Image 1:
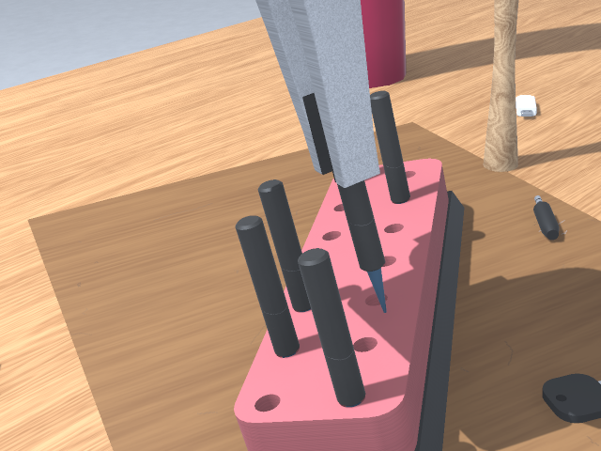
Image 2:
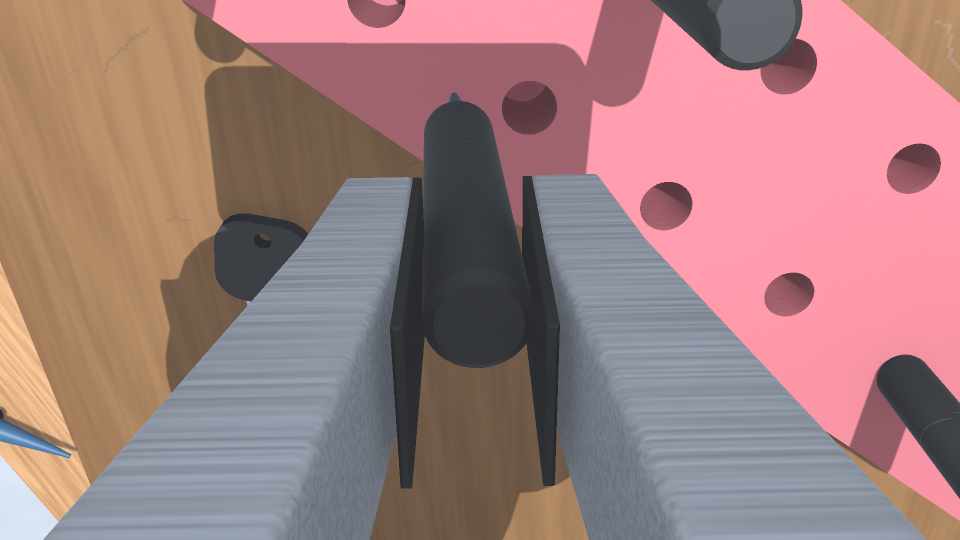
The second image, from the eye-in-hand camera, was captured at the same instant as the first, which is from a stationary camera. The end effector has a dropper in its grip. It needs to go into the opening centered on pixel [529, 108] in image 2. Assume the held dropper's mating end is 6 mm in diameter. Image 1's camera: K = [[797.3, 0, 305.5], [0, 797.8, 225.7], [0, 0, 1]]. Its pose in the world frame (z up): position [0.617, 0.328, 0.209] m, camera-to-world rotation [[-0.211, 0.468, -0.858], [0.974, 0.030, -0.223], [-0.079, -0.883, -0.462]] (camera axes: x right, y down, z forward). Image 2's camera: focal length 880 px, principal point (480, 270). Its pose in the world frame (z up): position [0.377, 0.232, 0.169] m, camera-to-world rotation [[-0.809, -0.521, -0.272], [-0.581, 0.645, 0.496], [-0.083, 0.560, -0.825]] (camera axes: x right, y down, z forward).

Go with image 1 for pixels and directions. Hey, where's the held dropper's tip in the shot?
(385, 312)

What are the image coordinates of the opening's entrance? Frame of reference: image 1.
(376, 299)

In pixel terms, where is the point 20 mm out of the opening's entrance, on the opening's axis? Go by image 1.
(366, 257)

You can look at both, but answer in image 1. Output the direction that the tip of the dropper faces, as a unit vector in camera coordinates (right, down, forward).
[0.26, 0.88, 0.39]

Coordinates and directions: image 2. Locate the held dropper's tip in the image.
(454, 95)

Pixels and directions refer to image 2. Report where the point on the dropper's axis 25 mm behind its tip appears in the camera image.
(459, 141)

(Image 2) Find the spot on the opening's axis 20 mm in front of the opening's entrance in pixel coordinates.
(538, 145)

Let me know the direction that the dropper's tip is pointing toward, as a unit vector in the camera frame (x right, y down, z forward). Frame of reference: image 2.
[-0.05, -0.44, 0.90]

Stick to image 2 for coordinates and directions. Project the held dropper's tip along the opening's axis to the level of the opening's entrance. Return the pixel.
(454, 94)

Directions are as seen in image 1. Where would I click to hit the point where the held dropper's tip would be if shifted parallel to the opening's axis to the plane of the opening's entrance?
(385, 314)

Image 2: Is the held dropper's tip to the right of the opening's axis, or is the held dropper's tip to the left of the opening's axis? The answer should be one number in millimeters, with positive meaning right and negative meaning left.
-12.4

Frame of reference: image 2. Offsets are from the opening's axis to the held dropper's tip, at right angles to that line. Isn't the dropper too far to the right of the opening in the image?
No

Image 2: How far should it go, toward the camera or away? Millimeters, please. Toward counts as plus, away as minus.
-3.7 mm

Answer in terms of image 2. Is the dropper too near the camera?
Yes

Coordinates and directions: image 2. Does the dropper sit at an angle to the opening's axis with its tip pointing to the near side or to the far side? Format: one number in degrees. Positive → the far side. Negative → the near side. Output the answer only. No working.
0

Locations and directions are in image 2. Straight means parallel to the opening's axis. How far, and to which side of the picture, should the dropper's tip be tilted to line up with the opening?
2° to the right

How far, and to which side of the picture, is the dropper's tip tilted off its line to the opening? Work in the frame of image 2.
2° to the left
